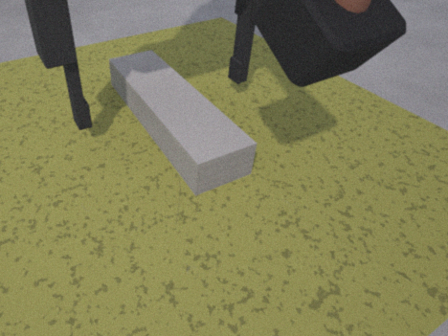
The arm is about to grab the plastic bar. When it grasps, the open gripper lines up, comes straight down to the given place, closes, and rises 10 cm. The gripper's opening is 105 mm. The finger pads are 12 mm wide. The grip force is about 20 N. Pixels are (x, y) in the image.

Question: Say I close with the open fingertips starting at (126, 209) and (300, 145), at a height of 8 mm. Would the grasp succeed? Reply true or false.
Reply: true
